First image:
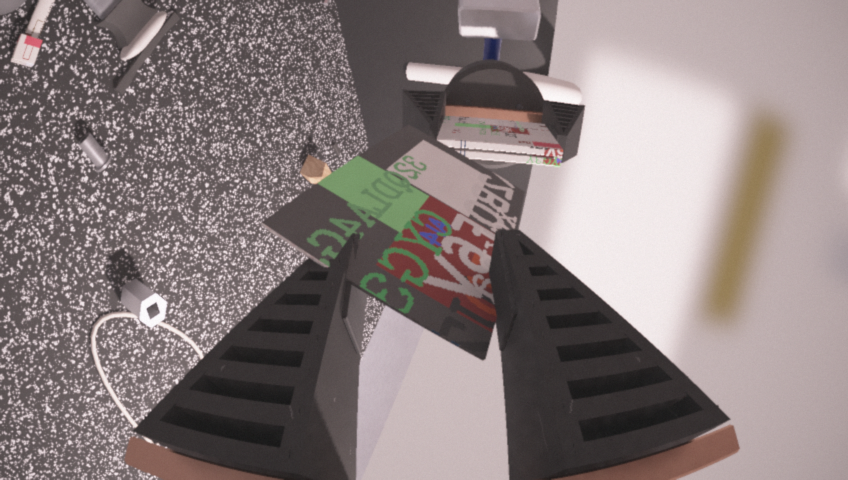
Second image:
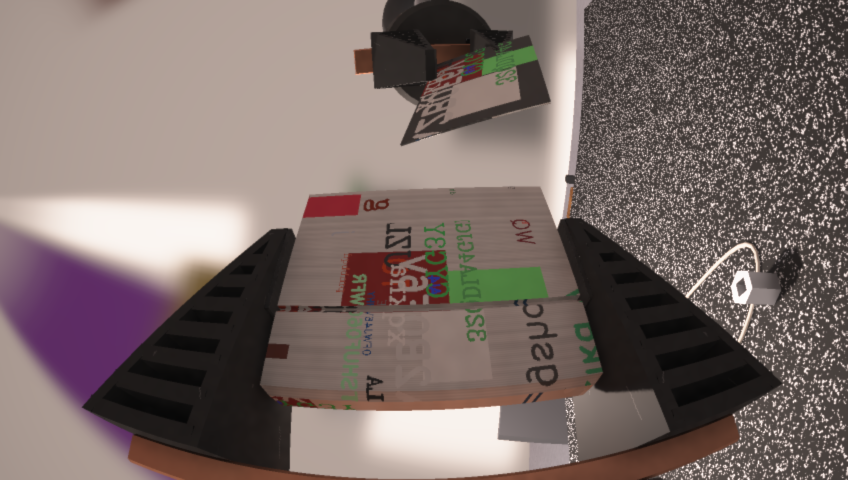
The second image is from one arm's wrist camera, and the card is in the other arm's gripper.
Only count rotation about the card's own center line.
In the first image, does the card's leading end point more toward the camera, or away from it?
Away
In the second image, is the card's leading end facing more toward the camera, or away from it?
Toward
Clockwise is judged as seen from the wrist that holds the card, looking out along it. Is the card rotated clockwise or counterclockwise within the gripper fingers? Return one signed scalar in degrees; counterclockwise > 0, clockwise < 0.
-26
